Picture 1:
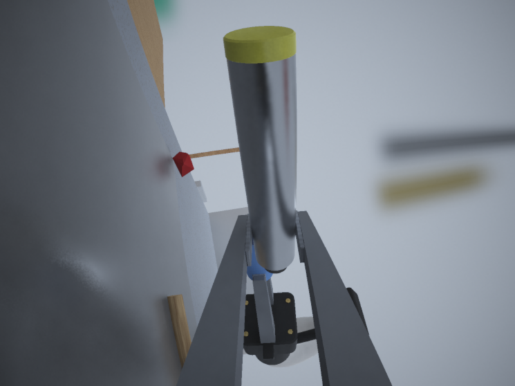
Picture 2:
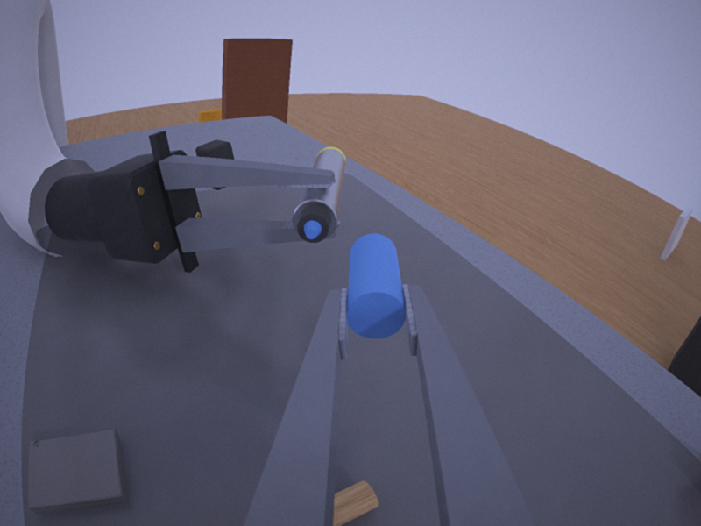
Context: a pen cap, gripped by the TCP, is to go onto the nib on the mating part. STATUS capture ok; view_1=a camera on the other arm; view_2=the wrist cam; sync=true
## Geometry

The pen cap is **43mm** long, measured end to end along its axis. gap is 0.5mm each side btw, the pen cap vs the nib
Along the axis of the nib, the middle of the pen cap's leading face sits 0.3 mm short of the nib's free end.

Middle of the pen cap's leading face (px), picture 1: (255, 234)
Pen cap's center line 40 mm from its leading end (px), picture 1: (259, 268)
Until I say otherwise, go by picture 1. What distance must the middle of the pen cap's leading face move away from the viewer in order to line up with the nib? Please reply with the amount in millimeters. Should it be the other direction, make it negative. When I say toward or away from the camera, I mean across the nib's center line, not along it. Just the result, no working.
-25.5
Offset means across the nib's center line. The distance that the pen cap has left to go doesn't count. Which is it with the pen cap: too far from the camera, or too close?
Too far from the camera, 25.5 mm.
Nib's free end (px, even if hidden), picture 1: (275, 268)
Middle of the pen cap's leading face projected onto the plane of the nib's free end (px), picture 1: (255, 234)
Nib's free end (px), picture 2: (311, 234)
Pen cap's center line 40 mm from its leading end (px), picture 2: (376, 311)
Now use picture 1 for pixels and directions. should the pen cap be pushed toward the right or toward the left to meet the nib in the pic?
toward the right
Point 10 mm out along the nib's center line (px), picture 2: (308, 245)
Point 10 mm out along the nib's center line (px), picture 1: (276, 277)
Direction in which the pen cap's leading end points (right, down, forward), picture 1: [-0.07, -0.73, -0.68]
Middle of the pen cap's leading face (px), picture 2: (373, 254)
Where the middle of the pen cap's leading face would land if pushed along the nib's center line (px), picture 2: (373, 253)
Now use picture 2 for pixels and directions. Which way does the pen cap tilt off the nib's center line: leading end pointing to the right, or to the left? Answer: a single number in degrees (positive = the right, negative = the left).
0
